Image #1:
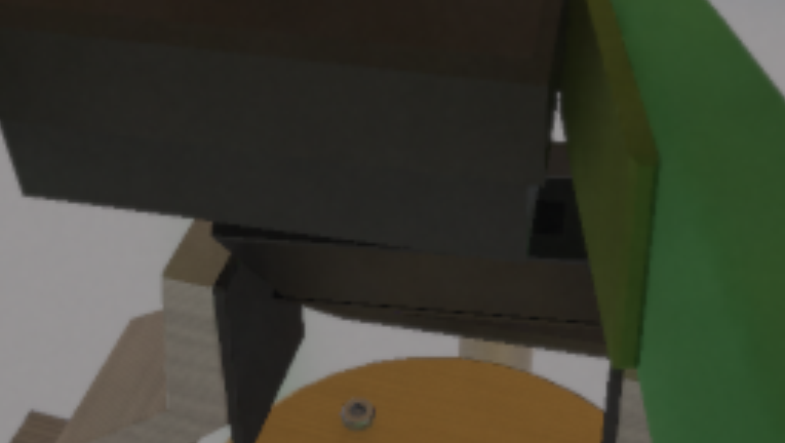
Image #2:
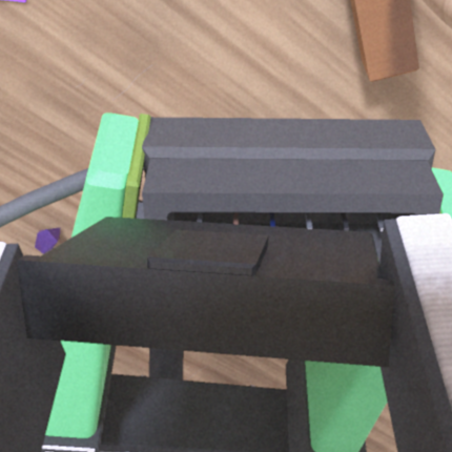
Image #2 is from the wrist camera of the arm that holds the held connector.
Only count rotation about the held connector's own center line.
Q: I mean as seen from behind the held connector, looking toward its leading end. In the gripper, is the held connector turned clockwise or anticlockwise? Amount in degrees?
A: 6 deg clockwise
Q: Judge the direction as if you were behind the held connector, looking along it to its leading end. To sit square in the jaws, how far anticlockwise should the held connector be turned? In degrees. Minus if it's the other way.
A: 6
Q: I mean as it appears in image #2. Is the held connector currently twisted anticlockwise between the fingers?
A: no
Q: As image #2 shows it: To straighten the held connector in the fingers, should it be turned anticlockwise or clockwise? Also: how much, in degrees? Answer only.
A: 6 deg anticlockwise
